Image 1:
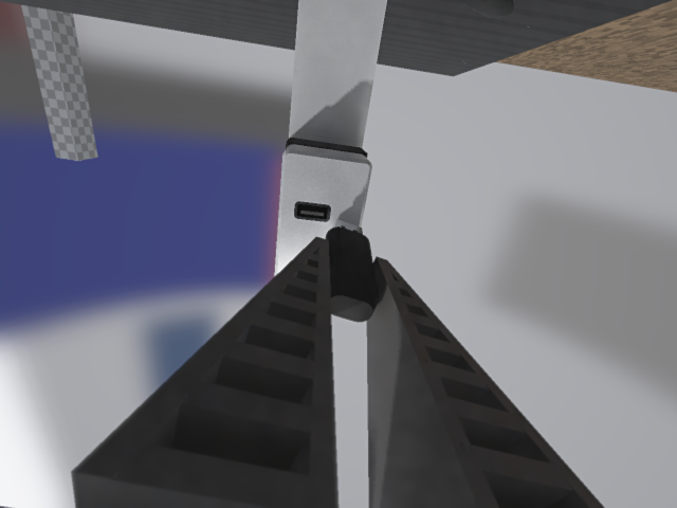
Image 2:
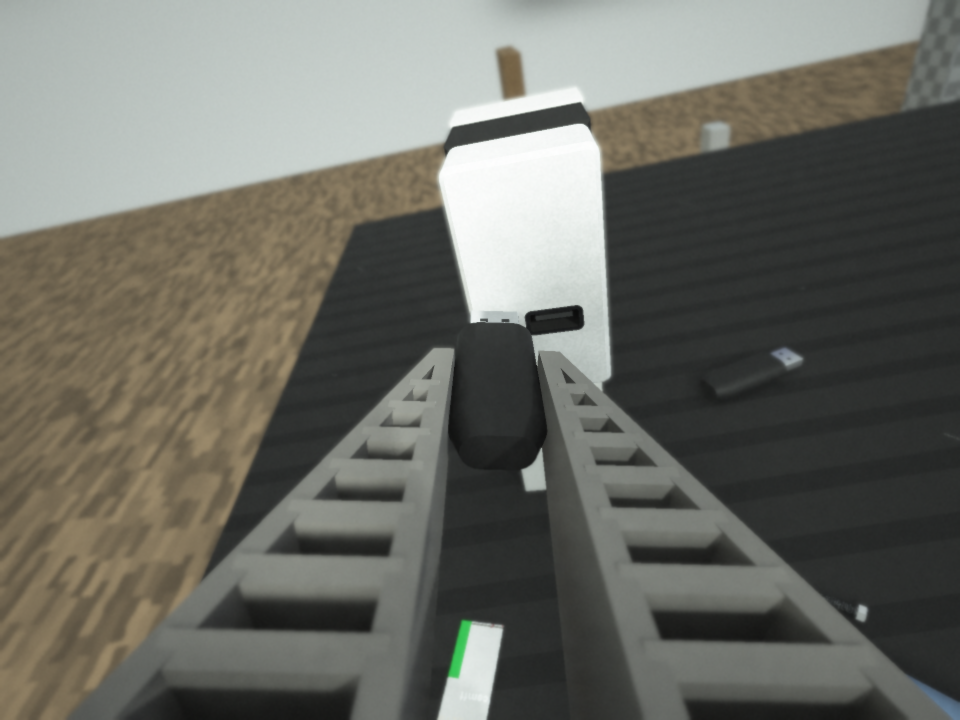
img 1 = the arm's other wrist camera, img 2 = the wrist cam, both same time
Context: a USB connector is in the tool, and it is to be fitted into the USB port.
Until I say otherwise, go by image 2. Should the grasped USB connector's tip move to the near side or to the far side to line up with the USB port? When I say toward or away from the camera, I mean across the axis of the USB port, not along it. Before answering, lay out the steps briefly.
Image 2: tip at [493, 318], USB port at [554, 320]
Image 1: tip at [347, 227], USB port at [312, 211]
Let g be the gap along the axis, d the offset away from image 2's camera, and s the offset to the right in image 2
s ≈ -15.6 mm
In image 2 it looks -2.5 mm out along the axis: 0.53 g + 0.84 d + 0.09 s = -2.5
In image 1 it looks 6.0 mm out along the axis: 0.3 g - 0.93 d - 0.19 s = 6.0
Solving: g = 2.1 mm, d = -2.6 mm
Answer: Far side
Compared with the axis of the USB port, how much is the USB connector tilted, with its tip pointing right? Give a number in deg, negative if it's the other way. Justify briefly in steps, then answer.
Tip at [493, 318]
50 mm back along its center line: [497, 444]
If it were straight, that would be at [484, 465]
The difference has a component of 15.1 px right
At about 5.7 px/mm, that's 15.1 / 5.7 = 2.6 mm
Its rear end leans asin(2.6 / 50) = 3° that way, so its tip points left
Answer: -3
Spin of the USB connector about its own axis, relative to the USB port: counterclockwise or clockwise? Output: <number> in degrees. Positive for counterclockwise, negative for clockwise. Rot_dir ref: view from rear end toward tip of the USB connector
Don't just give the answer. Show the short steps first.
Across its tip, its midline runs from [470, 317] to [517, 319]
Matched to the USB port, that would run from [471, 322] to [517, 314]
So it's rolled about 12° clockwise
Answer: -12
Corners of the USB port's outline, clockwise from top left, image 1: [297, 203], [328, 207], [326, 219], [296, 216]
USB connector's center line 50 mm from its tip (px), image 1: [349, 303]
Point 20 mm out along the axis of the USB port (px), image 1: [312, 228]
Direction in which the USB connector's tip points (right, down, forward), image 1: [0.01, -0.50, 0.86]
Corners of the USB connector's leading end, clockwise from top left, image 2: [470, 309], [517, 311], [516, 327], [470, 325]
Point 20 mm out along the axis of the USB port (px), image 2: [559, 366]
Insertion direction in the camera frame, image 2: [0.06, -0.59, 0.81]
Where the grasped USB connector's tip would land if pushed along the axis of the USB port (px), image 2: [494, 314]
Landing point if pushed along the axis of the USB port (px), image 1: [346, 225]
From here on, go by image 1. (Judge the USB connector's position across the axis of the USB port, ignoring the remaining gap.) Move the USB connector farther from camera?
No
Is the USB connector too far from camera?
Yes
